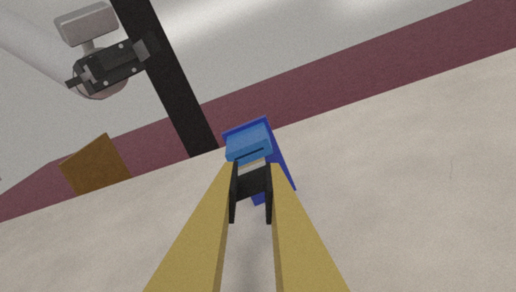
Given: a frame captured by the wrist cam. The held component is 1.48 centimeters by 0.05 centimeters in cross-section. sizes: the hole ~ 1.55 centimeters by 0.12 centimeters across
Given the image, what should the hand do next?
It's lined up and straight, so push it straight in.
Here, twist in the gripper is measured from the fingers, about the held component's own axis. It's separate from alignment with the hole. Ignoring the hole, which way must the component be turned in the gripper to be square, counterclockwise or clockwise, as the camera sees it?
It must be turned clockwise in the gripper.
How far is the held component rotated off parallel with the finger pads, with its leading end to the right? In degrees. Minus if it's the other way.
-2
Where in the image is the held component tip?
(249, 163)
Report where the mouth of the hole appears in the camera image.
(249, 154)
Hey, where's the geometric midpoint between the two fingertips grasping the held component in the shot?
(251, 176)
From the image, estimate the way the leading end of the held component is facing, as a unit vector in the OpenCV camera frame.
[-0.04, -0.33, 0.94]
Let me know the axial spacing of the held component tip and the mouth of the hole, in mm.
12 mm
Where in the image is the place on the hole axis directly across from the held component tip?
(249, 162)
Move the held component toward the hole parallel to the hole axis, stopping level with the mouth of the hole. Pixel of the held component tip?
(249, 154)
